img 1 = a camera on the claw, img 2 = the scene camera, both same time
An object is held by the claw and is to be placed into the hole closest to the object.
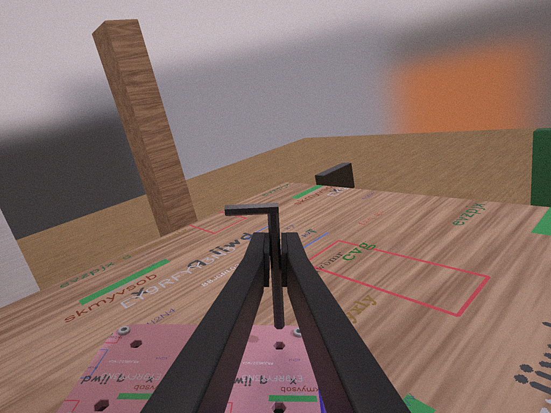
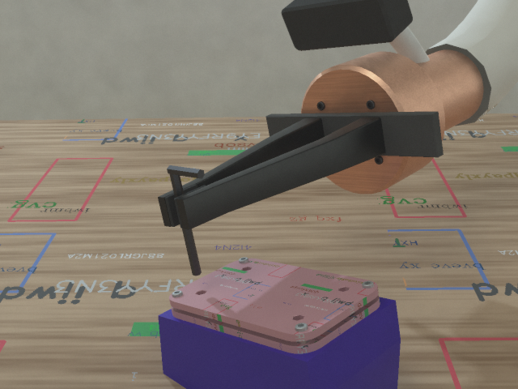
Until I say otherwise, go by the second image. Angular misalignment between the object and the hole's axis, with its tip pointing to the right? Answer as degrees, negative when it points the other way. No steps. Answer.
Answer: 1
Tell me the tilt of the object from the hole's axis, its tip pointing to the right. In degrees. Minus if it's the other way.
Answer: 1
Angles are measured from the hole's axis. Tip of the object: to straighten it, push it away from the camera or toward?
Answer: Toward
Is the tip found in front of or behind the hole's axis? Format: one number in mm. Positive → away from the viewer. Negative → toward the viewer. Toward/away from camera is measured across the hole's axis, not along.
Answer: 0.0
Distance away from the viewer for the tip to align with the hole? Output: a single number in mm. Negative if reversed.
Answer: 0.0
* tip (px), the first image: (279, 326)
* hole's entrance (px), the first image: (279, 345)
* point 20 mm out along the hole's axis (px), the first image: (279, 304)
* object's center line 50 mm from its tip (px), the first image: (272, 209)
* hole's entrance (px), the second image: (201, 292)
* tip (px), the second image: (197, 274)
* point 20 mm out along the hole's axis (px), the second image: (192, 251)
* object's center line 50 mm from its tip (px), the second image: (173, 170)
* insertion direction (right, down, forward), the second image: [0.16, 0.95, 0.26]
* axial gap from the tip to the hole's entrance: 9.1 mm
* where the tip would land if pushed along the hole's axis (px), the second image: (200, 292)
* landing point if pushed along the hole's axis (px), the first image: (279, 345)
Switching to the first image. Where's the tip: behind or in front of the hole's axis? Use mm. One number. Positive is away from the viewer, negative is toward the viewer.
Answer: 0.1
